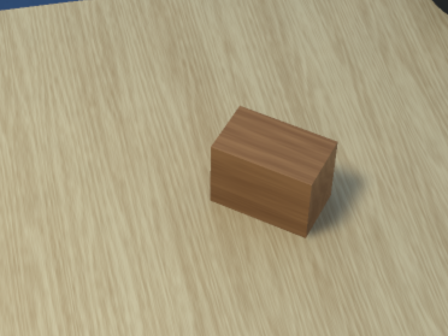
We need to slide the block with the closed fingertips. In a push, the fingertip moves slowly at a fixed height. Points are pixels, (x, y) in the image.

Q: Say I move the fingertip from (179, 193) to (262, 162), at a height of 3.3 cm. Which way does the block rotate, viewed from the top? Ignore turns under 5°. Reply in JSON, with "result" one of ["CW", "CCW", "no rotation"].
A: {"result": "CW"}
